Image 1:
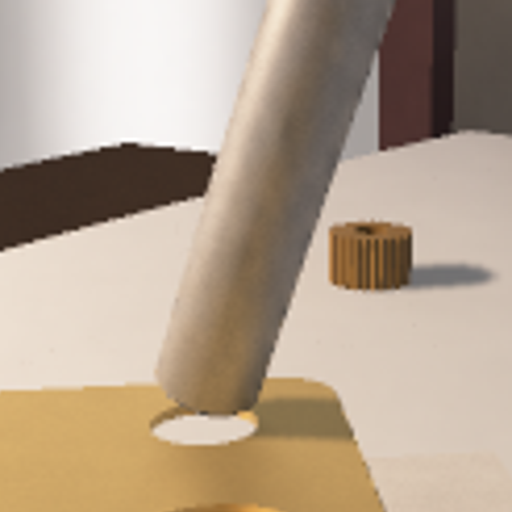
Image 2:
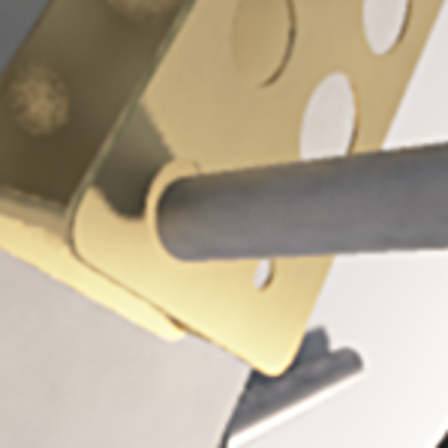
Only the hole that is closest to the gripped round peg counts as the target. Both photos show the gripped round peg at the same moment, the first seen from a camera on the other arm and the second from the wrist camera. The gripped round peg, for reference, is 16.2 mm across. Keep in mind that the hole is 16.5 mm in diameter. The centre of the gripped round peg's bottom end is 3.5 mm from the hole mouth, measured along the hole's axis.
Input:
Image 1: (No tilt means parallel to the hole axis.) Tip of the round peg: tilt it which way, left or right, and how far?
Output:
17° to the right

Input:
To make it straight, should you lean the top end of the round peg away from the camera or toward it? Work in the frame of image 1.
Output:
away

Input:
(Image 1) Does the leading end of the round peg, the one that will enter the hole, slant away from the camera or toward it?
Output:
away

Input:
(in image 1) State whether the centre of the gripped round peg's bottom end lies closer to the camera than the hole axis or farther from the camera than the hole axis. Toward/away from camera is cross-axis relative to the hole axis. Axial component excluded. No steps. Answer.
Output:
Farther

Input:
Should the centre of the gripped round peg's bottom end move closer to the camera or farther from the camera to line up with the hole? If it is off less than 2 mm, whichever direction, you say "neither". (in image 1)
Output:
Closer

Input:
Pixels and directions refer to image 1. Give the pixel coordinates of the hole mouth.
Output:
[204, 423]

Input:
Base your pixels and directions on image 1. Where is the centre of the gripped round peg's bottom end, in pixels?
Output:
[203, 393]

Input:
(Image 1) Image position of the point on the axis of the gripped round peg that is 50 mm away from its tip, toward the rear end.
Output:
[303, 83]

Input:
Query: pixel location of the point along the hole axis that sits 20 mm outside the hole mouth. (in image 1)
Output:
[199, 293]

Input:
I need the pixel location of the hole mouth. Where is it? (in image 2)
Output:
[177, 200]

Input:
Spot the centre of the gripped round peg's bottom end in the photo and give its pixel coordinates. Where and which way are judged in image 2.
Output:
[183, 219]

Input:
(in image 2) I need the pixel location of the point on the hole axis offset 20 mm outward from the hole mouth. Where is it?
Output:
[265, 223]

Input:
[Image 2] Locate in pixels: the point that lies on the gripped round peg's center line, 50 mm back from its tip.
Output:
[406, 199]

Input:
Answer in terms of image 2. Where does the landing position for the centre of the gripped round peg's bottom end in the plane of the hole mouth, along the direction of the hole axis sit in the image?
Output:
[168, 215]

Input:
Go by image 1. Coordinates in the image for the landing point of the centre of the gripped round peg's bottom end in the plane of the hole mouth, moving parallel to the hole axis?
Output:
[204, 415]
